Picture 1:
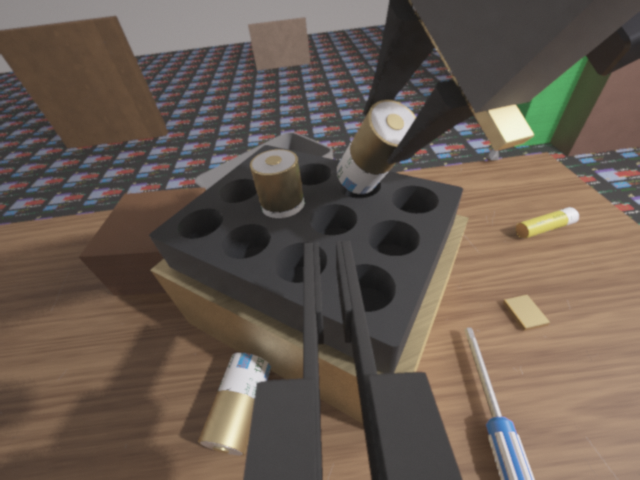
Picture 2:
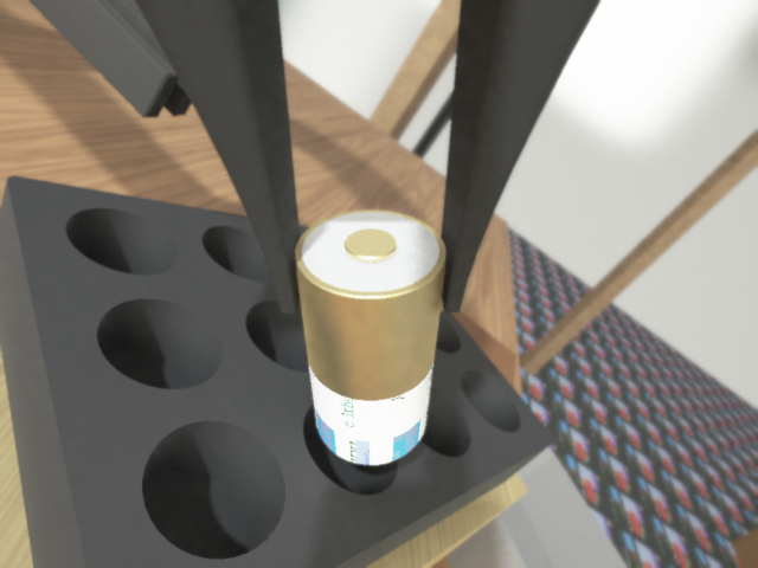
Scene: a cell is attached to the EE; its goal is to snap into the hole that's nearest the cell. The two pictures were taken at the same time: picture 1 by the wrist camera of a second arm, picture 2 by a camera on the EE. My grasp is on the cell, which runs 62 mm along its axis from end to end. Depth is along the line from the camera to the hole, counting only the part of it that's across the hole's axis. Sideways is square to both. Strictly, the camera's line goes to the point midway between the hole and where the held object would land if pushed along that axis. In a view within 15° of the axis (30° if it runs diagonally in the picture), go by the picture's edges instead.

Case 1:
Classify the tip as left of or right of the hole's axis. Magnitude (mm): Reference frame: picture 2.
Left, 1.3 mm

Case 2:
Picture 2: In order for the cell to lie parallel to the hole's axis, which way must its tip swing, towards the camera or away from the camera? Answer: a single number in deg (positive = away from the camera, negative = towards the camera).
-25

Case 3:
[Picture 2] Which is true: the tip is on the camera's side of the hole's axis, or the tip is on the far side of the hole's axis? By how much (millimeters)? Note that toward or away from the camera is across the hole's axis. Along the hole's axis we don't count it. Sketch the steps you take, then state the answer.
Picture 2: tip at x=371, y=414, hole at x=352, y=441
Picture 1: tip at x=357, y=174, hole at x=359, y=185
Let g be the gap along the axis, d the offset away from picture 2's camera, and s the offset to the right in picture 2
s ≈ -1.3 mm
In picture 2 it looks 9.6 mm out along the axis: 0.74 g + 0.67 d = 9.6
In picture 1 it looks -2.0 mm across the axis (right is positive): -1.0 d + 0.04 s = -2.0
Solving: g = 11.2 mm, d = 1.9 mm
Answer: Far side, 1.9 mm
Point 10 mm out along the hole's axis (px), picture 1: x=359, y=174
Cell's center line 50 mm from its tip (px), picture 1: x=386, y=134
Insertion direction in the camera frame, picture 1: [0.09, 0.71, 0.70]
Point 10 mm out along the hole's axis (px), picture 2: x=369, y=422
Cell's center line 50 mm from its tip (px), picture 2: x=370, y=286
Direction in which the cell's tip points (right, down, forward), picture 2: [-0.01, 0.77, 0.63]
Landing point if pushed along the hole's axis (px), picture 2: x=352, y=435
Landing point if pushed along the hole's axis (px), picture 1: x=357, y=186

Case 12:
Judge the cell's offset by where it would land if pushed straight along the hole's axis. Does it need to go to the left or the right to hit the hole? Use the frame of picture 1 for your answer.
right

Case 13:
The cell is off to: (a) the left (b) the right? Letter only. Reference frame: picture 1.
a
